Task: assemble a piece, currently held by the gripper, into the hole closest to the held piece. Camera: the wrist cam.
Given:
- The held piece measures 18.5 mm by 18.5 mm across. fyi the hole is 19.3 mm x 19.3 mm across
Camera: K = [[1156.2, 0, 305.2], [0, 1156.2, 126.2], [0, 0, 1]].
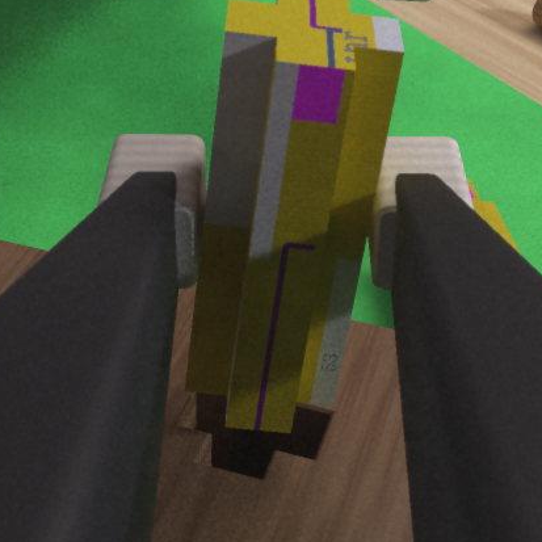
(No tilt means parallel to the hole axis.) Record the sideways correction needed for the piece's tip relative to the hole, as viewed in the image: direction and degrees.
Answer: Right, 4°
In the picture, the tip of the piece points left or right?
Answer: left
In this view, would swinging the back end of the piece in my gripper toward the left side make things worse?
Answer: No
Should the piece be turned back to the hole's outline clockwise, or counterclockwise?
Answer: clockwise
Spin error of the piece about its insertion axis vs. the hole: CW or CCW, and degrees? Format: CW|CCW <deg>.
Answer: CCW 16
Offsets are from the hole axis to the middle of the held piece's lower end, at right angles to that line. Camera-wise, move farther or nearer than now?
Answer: Farther
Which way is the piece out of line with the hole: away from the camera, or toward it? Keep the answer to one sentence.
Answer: It is out of line toward the camera.
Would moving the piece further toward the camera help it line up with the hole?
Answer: No
